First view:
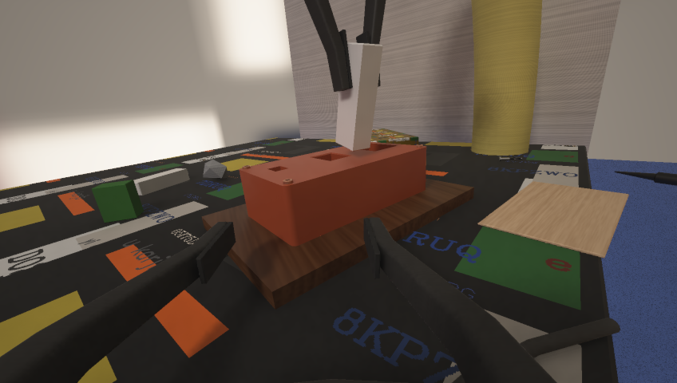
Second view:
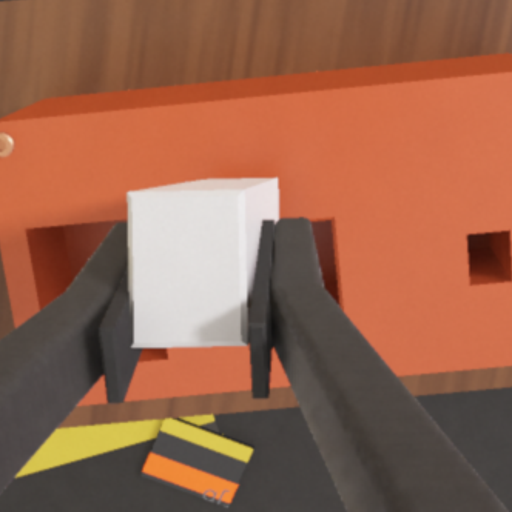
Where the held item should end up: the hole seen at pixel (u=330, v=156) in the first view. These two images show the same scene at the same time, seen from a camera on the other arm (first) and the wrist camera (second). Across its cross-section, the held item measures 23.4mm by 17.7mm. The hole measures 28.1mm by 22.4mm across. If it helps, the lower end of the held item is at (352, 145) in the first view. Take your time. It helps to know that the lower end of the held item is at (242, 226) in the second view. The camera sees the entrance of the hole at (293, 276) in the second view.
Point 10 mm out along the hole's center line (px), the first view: (329, 144)
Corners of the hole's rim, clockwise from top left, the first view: (310, 157), (330, 152), (351, 155), (330, 160)
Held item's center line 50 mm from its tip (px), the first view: (358, 81)
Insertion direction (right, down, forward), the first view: [0.08, 0.94, 0.32]
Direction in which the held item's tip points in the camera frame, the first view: [-0.06, 0.88, 0.48]
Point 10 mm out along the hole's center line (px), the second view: (292, 291)
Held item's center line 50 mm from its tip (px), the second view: (211, 250)
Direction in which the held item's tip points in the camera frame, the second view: [0.02, 0.02, 1.00]
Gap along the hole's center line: 9 mm
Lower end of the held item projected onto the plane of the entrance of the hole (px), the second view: (245, 216)
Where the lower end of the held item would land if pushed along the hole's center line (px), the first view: (353, 156)
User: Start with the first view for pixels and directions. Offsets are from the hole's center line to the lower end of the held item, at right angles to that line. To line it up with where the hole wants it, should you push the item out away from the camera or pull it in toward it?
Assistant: Push out
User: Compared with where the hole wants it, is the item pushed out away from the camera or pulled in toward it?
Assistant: Pulled in
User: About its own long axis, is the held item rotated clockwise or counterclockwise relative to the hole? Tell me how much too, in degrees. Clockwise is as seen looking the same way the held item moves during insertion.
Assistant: Clockwise, 4.2 deg
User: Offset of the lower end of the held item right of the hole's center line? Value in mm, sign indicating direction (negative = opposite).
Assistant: 19
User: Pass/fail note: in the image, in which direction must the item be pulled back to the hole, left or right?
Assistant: Left
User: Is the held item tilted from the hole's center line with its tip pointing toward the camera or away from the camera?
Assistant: Away
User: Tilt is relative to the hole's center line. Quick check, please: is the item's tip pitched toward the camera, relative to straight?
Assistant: No
